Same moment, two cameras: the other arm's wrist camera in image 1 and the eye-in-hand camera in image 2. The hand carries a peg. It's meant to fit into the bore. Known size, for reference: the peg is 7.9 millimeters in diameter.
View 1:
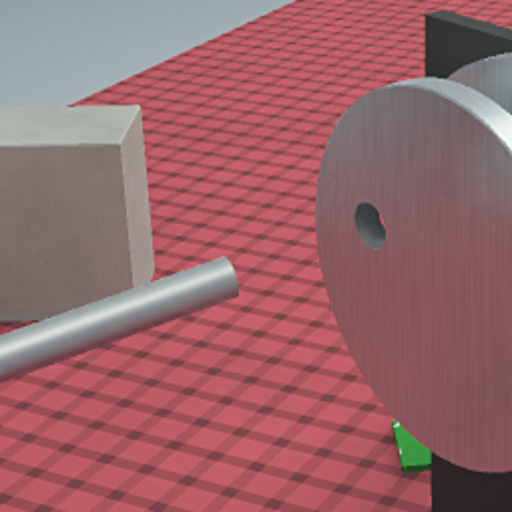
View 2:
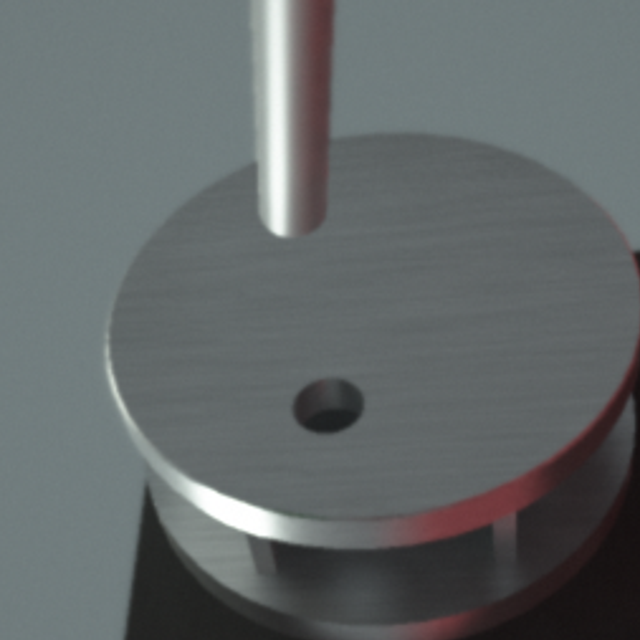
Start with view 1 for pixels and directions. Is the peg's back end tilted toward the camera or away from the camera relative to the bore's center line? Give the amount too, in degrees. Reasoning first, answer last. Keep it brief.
If it were straight, the peg would be seen about 61° from end-on
It's seen about 77° from end-on
Its back end leans 77 - 61 = 16° away from the camera, so its tip points toward the camera
So: away, 16°
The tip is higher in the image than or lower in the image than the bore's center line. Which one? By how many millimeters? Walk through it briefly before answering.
Tip at (230, 276), bore at (369, 226)
Gap along the axis ≈ 34.1 mm
Pushed straight in, it lands at (374, 227)
Its miss has a component of 2.4 px down in the image
Scale that way ≈ 5.0 px/mm
Offset = 2.4 / 5.0 = 0.5 mm
So: lower, 0.5 mm
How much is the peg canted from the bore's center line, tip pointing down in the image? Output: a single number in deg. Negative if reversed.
-1
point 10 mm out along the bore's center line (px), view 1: (330, 239)
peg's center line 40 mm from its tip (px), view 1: (18, 352)
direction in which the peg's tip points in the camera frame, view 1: [0.87, -0.30, 0.38]
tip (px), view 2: (293, 209)
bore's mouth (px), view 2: (328, 405)
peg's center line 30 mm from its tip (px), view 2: (293, 29)
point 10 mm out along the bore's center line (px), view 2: (319, 356)
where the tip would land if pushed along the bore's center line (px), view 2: (327, 398)
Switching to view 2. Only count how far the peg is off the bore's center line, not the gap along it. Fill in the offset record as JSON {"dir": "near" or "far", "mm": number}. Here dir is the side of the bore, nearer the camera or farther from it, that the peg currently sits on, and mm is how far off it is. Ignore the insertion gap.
{"dir": "far", "mm": 1.4}
